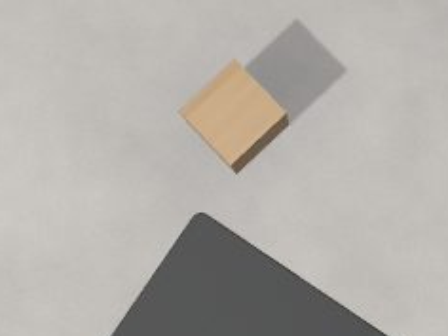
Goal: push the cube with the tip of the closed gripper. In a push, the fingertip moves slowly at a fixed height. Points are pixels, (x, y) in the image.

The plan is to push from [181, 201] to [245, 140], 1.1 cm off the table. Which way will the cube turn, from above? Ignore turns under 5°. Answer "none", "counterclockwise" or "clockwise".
counterclockwise
